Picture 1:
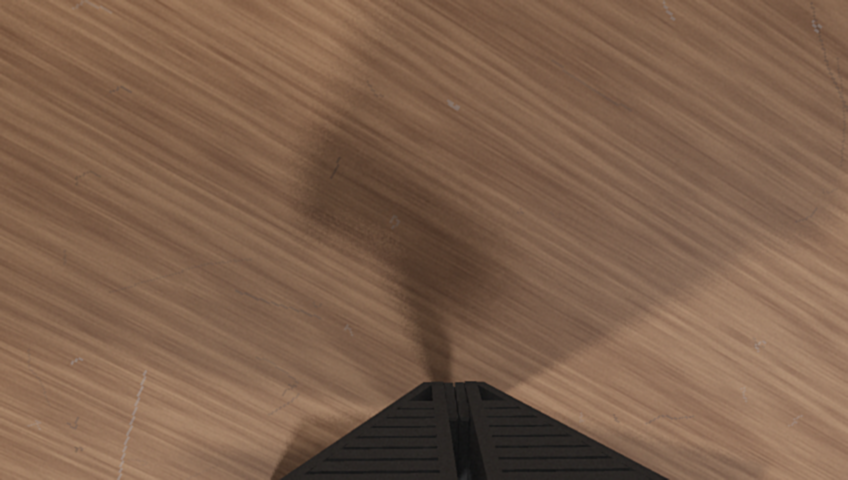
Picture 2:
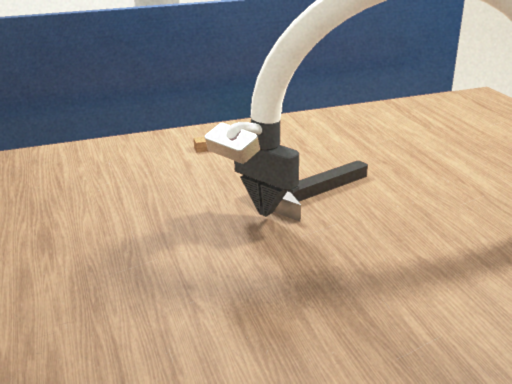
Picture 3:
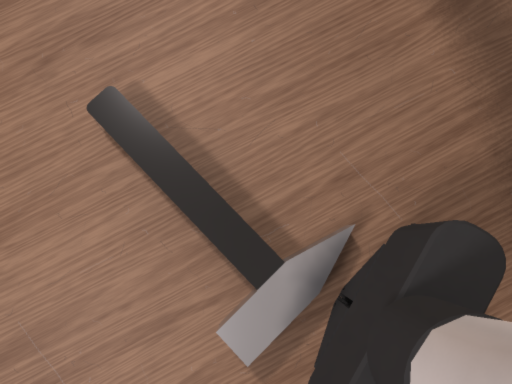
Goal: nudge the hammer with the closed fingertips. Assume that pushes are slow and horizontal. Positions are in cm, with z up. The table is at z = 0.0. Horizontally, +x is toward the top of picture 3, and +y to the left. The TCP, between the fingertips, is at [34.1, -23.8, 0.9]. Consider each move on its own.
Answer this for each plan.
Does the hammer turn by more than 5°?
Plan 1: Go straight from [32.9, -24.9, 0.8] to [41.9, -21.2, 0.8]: Yes.
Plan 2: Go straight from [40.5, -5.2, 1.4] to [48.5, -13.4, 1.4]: Yes.
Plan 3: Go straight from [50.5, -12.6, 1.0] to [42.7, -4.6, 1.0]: Yes.
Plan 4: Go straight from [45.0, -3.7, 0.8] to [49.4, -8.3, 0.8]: Yes.
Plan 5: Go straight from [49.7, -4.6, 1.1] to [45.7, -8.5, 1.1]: No.
